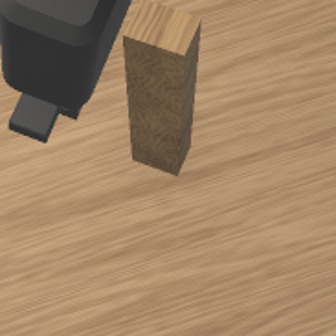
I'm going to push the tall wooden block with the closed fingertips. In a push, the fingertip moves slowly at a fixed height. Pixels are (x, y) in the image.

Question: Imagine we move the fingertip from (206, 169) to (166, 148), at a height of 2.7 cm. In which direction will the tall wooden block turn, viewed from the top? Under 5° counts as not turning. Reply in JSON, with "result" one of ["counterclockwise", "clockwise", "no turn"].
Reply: {"result": "clockwise"}
